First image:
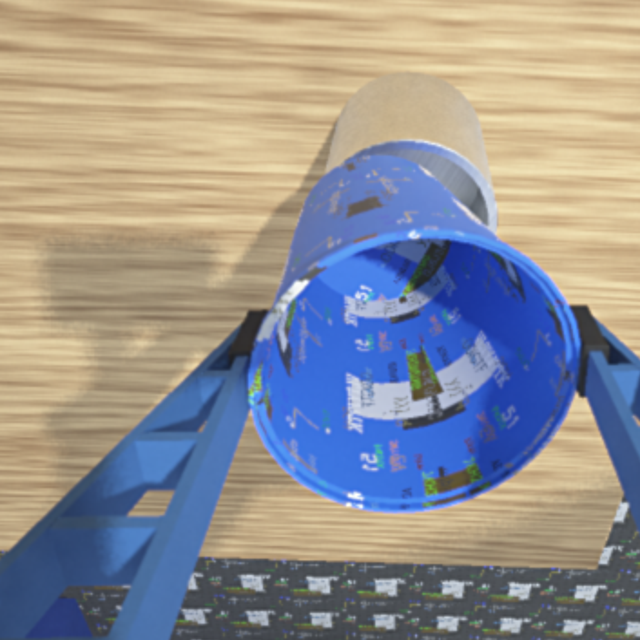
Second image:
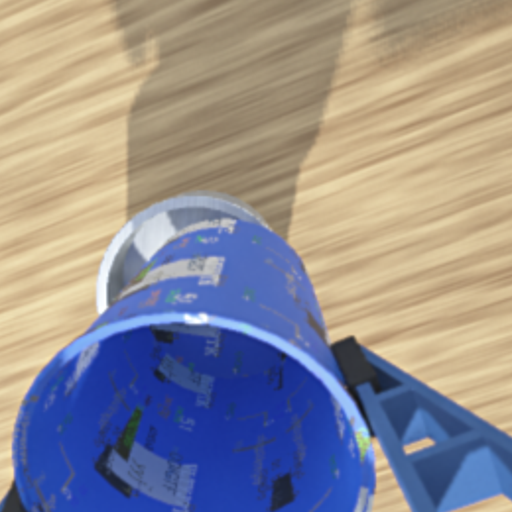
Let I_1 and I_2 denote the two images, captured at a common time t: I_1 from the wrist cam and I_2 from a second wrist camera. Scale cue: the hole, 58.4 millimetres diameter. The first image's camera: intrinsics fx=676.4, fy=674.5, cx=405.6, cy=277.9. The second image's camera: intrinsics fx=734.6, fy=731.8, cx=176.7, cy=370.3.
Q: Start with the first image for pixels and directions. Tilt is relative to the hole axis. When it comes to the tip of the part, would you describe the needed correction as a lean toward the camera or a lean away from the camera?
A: Toward
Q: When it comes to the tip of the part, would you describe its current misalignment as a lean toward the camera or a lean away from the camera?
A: Away
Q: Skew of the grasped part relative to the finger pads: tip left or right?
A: left
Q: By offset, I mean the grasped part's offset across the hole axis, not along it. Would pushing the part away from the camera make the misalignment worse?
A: No
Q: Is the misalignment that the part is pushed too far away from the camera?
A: No
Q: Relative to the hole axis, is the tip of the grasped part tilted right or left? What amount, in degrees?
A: 8° left
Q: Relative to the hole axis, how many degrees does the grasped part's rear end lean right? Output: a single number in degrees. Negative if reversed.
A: 8
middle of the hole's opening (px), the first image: (406, 224)
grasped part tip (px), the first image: (377, 232)
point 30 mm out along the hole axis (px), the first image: (406, 272)
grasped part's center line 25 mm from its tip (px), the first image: (385, 261)
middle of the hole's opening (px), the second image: (194, 297)
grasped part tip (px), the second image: (225, 303)
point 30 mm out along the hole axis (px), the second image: (188, 314)
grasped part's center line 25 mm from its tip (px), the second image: (218, 337)
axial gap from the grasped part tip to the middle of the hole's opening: 0.0118 m
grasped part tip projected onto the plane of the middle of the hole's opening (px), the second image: (226, 297)
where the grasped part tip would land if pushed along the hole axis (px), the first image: (379, 215)
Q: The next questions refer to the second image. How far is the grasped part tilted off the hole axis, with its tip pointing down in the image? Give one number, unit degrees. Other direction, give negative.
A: -13
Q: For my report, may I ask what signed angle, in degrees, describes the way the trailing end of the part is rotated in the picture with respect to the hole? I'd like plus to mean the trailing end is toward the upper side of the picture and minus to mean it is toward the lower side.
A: -13°
